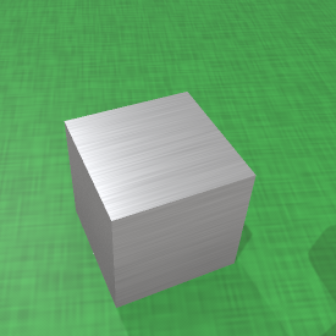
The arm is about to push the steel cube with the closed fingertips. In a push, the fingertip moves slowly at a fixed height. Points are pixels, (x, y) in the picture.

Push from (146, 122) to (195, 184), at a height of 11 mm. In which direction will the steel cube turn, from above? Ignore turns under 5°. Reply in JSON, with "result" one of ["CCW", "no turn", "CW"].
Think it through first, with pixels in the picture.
In the picture, it goes mostly down.
The center of mass is at (153, 195). Projected to the push's height, it's at (152, 218).
The push's line passes right of the center of mass.
Pushing down, right of the center of mass, turns it clockwise.
Answer: {"result": "CW"}
